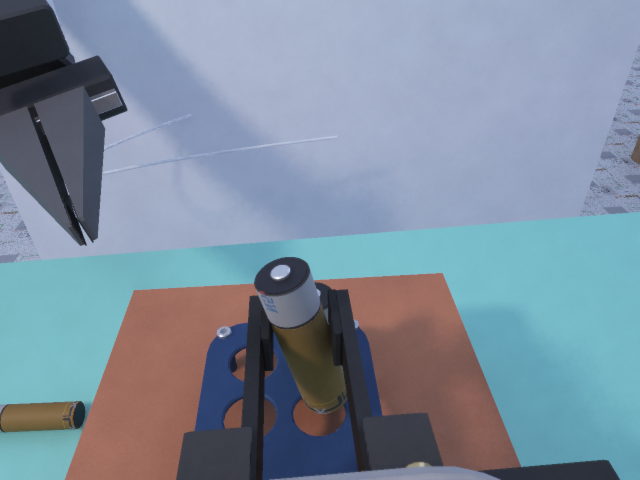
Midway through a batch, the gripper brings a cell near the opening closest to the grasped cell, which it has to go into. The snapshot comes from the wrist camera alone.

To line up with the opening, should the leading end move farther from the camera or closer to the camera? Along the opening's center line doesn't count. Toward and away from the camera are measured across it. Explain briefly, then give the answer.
Leading end at [326, 393], opening at [319, 411]
Gap along the axis ≈ 12.1 mm
Pushed straight in, it lands at [326, 417]
Its miss has a component of 6.3 px closer to the camera
Scale that way ≈ 2.71 px/mm
Offset = 6.3 / 2.71 = 2.3 mm
Answer: Farther

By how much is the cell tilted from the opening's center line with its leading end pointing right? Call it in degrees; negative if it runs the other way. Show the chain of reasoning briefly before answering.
Leading end at [326, 393]
50 mm back along its center line: [281, 274]
If it were straight, that would be at [323, 267]
The difference has a component of 42.0 px left
At about 4.06 px/mm, that's 42.0 / 4.06 = 10.3 mm
Its tail end leans asin(10.3 / 50) = 12° that way, so its leading end points right
Answer: 12

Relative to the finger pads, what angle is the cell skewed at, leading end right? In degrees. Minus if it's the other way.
12

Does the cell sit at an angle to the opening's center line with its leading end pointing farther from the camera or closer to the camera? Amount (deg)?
1° farther
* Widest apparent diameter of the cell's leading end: 47 px
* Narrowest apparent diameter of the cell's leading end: 38 px
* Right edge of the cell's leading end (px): [348, 390]
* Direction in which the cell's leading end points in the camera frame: [0.23, 0.77, 0.59]
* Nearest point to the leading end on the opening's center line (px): [318, 387]
